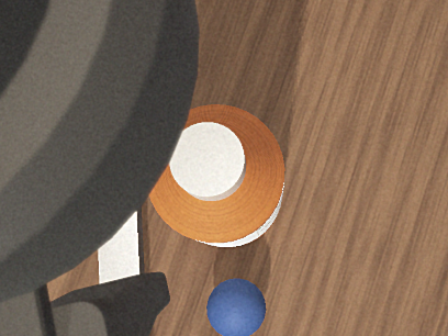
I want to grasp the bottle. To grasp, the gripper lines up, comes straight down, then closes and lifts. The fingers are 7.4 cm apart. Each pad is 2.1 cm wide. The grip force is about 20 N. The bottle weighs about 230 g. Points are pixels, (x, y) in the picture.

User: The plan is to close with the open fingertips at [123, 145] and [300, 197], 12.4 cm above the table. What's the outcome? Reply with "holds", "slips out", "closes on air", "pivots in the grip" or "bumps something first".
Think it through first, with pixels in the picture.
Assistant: Way in: clear.
The fingers overlap it by 2.2 cm from their tips.
Width at the pads: 2.7 cm
Once gripped, the pads press on it head-on.
Weight: about 230 g
Center of mass: [221, 182], 0.2 cm horizontally from the middle of where it's gripped
The pads can hold that.
Answer: holds
